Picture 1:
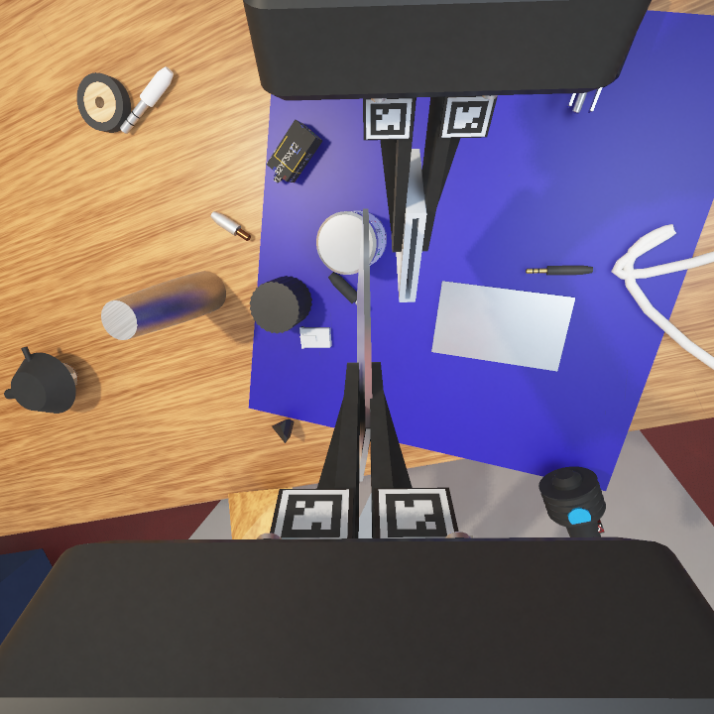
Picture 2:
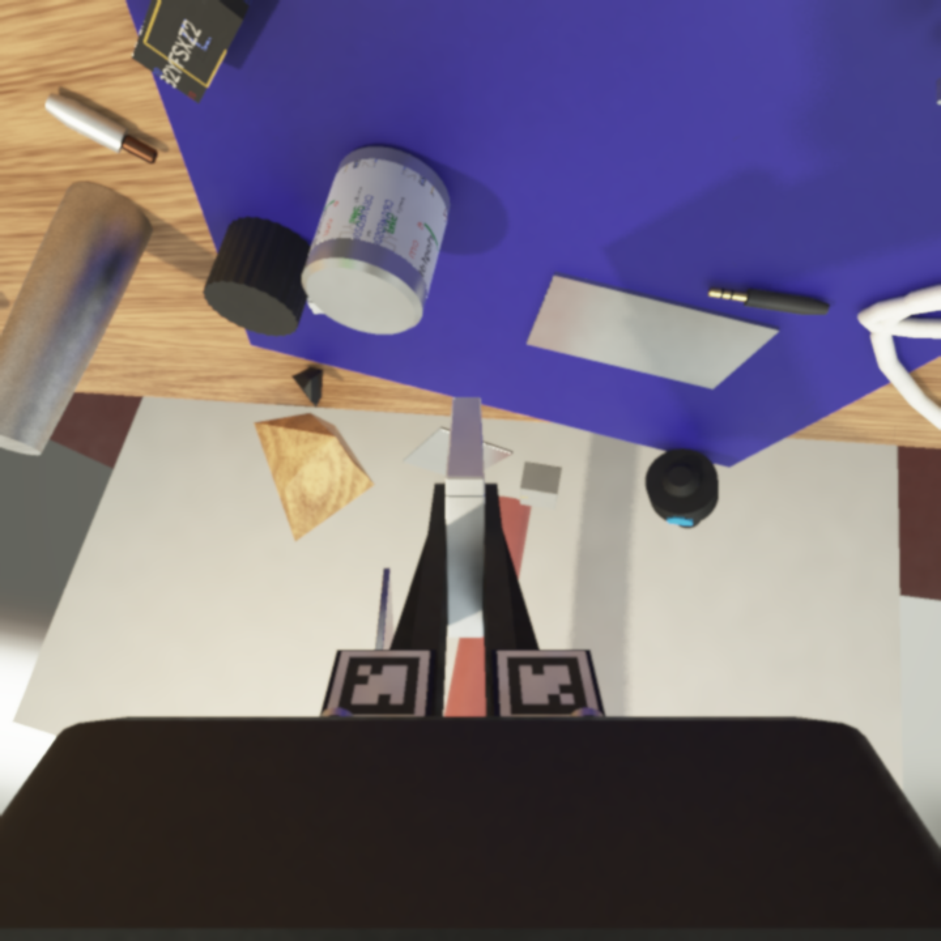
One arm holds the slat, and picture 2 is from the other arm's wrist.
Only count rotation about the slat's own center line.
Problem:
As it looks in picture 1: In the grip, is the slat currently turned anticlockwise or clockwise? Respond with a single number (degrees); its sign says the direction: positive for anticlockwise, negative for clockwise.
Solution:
-4
